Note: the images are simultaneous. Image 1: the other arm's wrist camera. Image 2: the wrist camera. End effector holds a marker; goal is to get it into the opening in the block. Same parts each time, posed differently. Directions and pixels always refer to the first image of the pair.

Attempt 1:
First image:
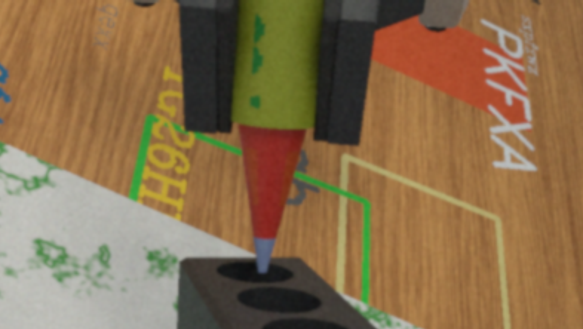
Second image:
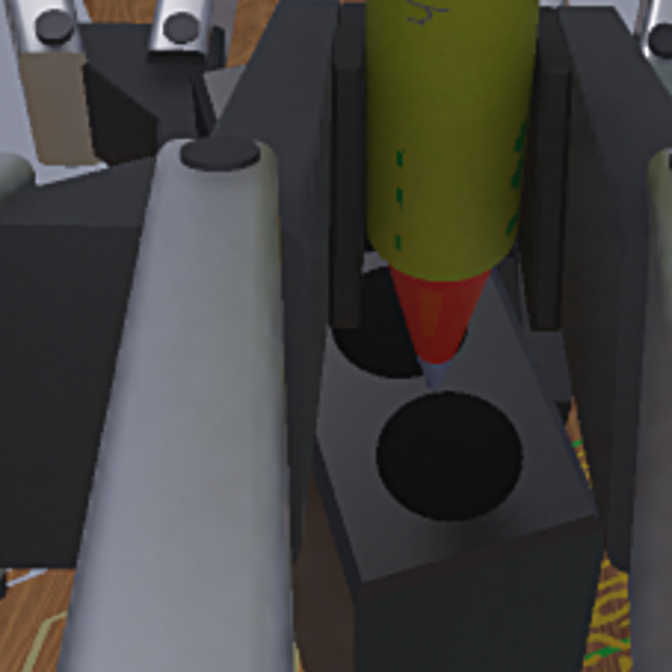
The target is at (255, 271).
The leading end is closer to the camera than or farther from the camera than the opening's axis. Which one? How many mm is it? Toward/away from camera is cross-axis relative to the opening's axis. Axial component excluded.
6.4 mm closer
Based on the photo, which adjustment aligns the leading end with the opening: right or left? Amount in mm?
1.2 mm left
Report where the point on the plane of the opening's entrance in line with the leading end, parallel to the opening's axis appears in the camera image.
(261, 282)

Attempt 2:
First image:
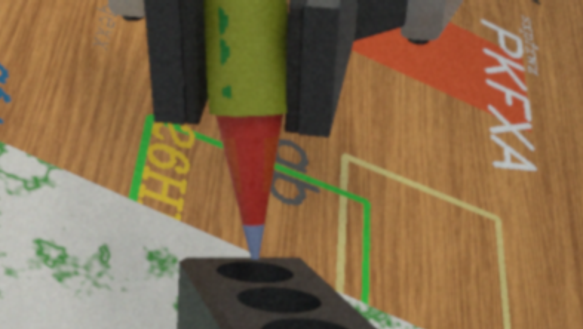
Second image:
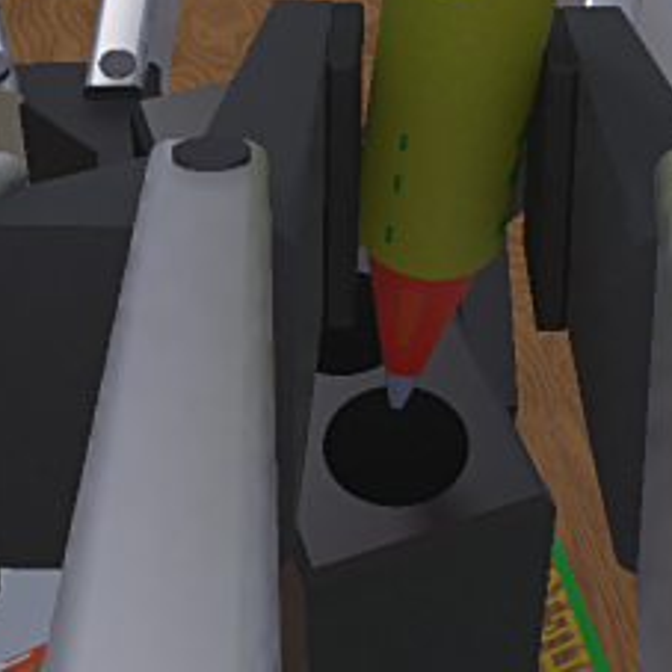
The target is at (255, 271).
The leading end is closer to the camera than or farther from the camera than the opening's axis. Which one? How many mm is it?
2.3 mm closer
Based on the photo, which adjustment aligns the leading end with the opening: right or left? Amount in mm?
0.2 mm right
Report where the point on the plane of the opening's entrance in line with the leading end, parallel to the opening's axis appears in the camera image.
(253, 275)

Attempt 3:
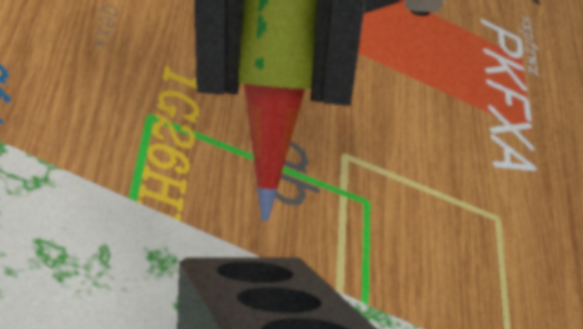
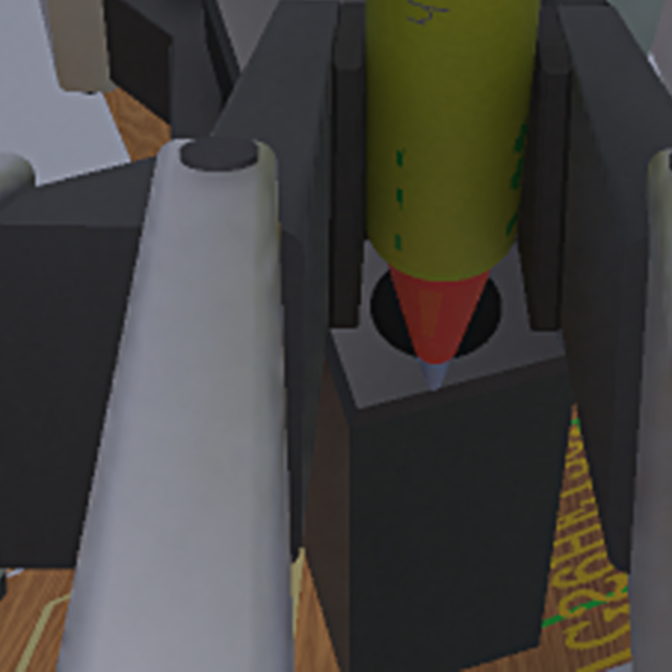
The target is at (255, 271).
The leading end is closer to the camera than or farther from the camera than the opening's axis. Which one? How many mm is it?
14.2 mm farther
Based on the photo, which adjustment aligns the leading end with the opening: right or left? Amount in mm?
1.1 mm left
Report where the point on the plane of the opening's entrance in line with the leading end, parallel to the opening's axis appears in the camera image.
(262, 252)

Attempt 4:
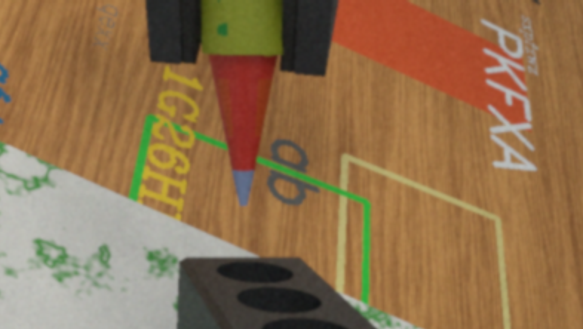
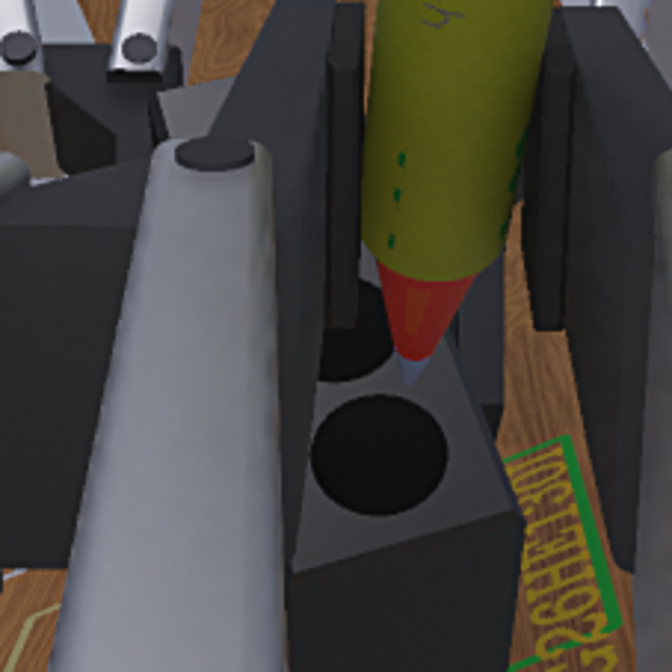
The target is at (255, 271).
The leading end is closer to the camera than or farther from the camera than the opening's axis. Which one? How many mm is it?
0.5 mm closer
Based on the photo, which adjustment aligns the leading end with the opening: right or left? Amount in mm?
2.8 mm right
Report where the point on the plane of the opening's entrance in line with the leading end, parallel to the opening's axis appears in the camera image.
(239, 271)
